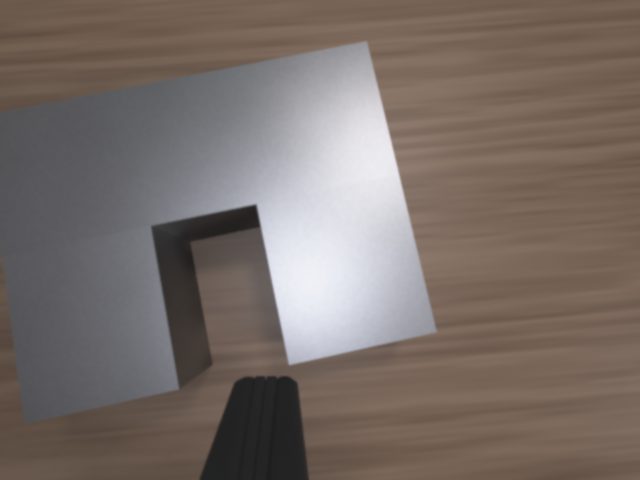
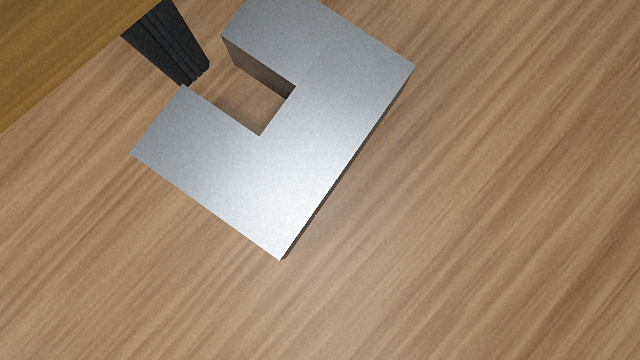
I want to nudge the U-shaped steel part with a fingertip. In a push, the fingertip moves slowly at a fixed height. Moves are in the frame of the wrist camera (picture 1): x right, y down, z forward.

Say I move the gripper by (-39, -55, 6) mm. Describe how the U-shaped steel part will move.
It slides, and turns clockwise by about 35° (seen from above).

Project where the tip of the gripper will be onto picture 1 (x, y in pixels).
(111, 151)

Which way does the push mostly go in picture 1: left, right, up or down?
up

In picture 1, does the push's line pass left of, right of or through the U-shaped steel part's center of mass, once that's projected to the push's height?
Left of it
